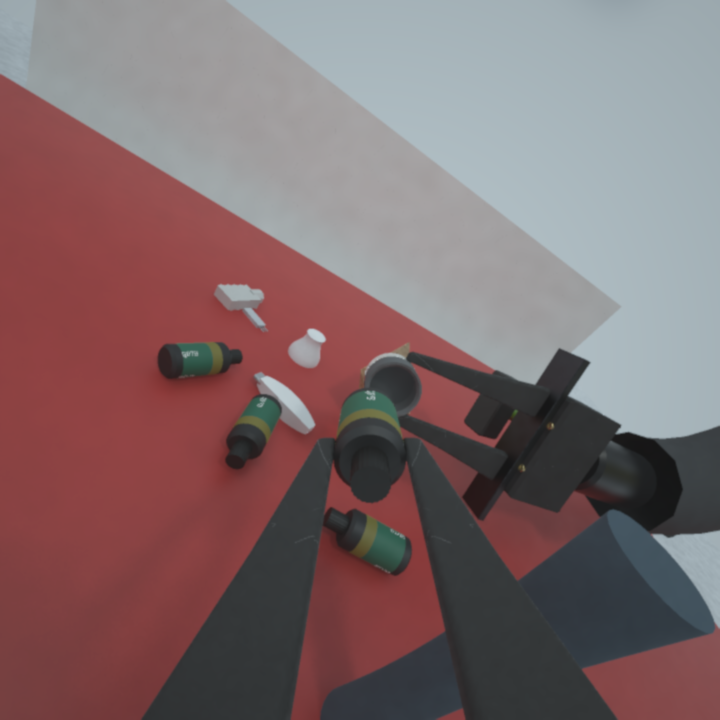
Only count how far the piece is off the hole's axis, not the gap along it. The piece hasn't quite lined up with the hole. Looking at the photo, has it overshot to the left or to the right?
It has overshot to the left.

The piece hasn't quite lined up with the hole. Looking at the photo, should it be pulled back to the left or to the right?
It should be pulled back to the right.

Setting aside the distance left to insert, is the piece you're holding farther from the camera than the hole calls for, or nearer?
Nearer
